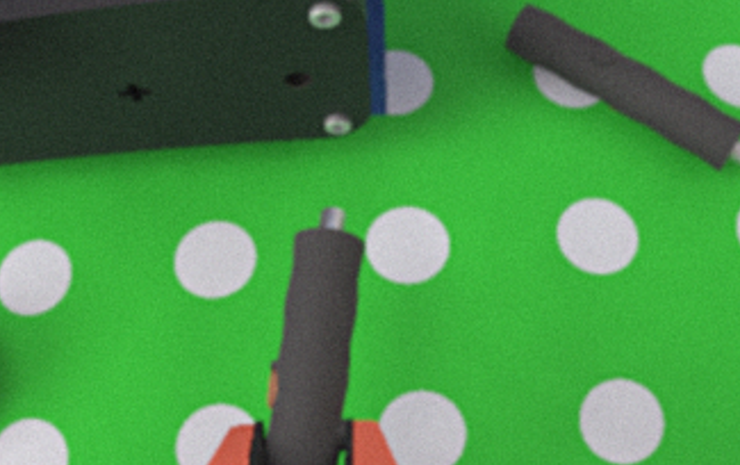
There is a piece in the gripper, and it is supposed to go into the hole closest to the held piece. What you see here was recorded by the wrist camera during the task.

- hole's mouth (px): (298, 79)
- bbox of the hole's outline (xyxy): [284, 72, 311, 87]
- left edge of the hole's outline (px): (284, 80)
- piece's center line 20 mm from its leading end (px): (315, 347)
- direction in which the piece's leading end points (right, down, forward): [0.11, -0.97, 0.19]
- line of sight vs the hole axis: 57°
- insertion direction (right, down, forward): [-0.03, -0.98, 0.20]
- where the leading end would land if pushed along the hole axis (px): (330, 77)

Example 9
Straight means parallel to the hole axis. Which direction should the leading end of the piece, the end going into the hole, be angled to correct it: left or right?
left

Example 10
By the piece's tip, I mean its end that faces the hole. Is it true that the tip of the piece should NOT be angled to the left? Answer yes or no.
no

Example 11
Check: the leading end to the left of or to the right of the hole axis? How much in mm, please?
4.8 mm right

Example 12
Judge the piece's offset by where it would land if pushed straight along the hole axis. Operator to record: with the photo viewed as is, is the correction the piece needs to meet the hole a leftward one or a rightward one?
Leftward

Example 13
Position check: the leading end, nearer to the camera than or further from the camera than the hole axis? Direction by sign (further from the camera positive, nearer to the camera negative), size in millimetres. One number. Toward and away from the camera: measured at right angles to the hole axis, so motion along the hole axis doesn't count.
-0.6

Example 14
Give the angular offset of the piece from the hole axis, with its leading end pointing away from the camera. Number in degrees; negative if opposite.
0
